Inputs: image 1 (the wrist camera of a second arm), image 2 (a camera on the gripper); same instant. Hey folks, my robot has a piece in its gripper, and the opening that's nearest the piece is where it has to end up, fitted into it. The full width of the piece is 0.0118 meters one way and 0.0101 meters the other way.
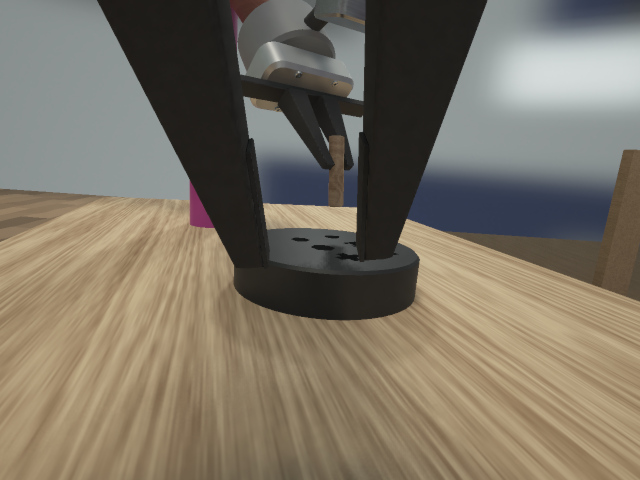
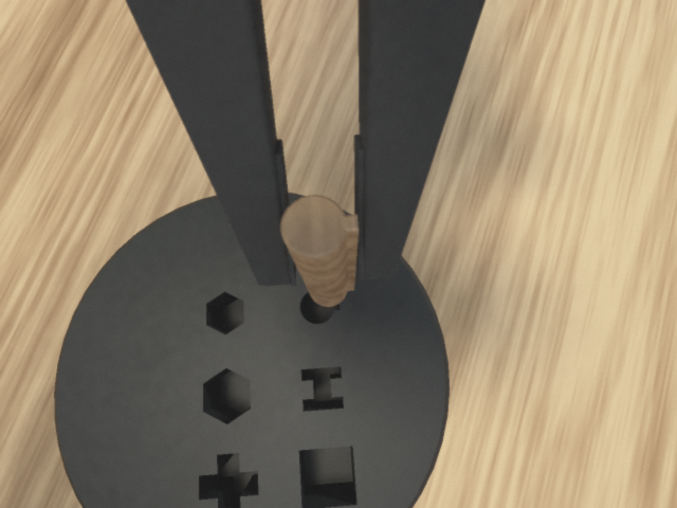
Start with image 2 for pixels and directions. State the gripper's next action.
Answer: Swing the piece's top 3° right and 4° down in the image, pivoting on its leading end. Shift the piece 3.4 mm left and 3.1 mm down in the image. Then guide it straight in.
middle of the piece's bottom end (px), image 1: (335, 206)
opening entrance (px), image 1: (331, 236)
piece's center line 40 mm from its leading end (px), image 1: (336, 150)
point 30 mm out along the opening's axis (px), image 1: (335, 195)
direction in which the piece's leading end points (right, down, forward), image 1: [0.00, 0.98, 0.18]
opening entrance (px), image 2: (317, 306)
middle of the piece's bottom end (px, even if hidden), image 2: (328, 287)
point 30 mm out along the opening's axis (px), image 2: (314, 296)
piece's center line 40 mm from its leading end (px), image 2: (318, 243)
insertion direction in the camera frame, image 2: [-0.01, 0.20, 0.98]
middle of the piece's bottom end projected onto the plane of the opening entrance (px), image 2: (328, 296)
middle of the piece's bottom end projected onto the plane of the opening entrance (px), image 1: (333, 235)
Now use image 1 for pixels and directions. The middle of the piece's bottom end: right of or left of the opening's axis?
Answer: right
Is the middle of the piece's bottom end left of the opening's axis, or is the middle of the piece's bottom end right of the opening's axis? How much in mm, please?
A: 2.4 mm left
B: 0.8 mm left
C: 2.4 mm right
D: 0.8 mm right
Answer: D
